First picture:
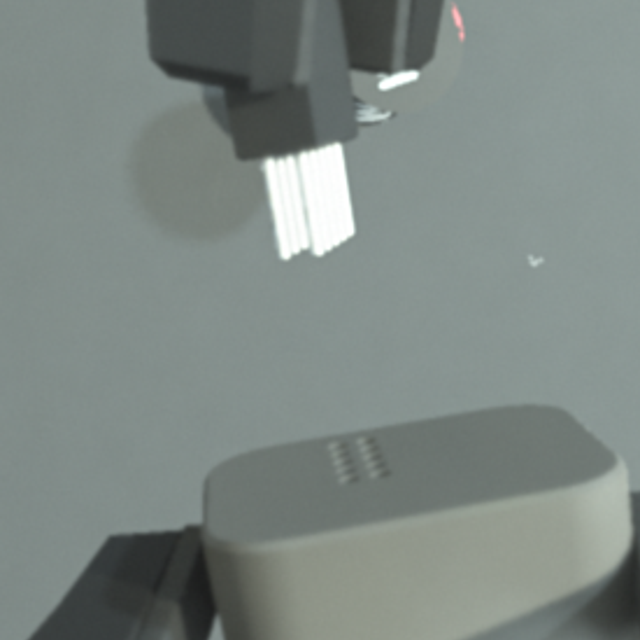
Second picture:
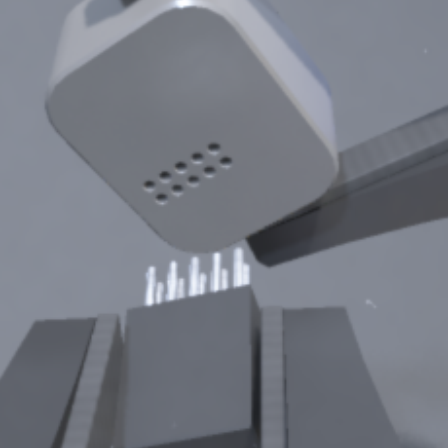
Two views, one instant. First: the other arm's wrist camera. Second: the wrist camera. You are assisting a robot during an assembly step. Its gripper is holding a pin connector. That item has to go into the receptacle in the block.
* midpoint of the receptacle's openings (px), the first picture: [358, 459]
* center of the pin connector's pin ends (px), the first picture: [317, 245]
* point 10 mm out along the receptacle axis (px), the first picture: [339, 343]
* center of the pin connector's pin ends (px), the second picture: [198, 268]
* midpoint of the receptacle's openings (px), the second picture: [187, 174]
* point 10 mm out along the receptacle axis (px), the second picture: [184, 225]
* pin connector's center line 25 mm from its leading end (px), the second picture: [191, 445]
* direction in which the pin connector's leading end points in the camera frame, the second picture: [0.00, -0.71, 0.71]
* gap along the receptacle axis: 18 mm
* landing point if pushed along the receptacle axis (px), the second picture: [202, 170]
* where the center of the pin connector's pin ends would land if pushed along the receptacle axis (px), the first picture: [354, 467]
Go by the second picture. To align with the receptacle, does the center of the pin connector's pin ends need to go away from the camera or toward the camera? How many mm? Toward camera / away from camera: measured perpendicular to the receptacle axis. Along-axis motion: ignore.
away, 1 mm
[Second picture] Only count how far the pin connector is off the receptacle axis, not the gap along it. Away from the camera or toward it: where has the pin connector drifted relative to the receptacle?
Toward it
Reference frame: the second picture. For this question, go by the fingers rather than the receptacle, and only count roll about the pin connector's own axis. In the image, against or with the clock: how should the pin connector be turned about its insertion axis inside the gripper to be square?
with the clock
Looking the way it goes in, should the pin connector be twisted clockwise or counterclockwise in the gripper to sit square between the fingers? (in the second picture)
It should be twisted clockwise in the gripper.
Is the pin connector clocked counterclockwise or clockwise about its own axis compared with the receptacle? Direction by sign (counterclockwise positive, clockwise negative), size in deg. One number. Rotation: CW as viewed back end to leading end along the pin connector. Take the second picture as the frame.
-19
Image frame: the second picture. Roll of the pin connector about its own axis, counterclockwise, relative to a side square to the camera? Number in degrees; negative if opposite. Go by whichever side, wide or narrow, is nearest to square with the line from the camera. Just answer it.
19
